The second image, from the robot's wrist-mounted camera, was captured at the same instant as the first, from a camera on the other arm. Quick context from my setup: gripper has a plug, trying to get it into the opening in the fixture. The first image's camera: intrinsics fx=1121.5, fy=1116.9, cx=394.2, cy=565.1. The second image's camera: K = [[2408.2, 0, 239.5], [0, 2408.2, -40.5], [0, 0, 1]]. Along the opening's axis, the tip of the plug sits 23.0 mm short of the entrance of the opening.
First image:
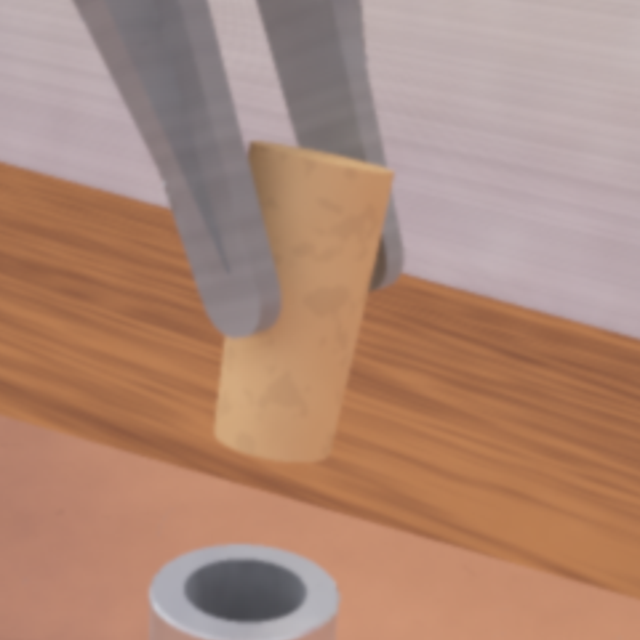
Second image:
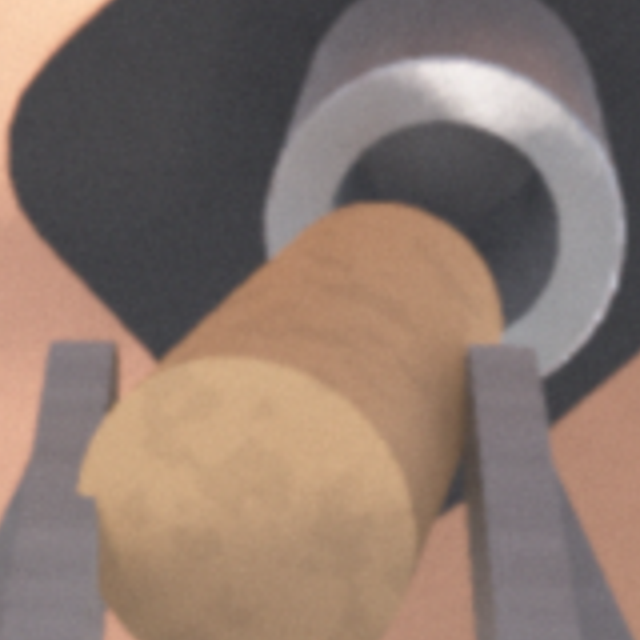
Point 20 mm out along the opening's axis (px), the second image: [440, 309]
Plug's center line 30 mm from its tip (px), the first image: [310, 225]
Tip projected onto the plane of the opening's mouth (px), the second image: [393, 231]
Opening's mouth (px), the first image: [245, 589]
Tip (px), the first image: [272, 441]
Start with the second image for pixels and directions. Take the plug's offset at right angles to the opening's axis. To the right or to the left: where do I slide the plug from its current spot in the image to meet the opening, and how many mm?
To the right, 3.9 mm
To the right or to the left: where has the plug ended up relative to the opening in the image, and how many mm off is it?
To the left, 3.9 mm
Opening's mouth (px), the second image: [443, 233]
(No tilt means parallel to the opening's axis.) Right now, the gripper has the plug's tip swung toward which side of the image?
Right
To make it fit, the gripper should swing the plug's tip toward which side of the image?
Left
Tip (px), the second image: [383, 319]
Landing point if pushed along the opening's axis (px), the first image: [264, 580]
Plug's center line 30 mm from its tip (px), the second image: [281, 469]
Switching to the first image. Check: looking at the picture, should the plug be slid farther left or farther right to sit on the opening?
Farther left
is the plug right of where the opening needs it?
yes
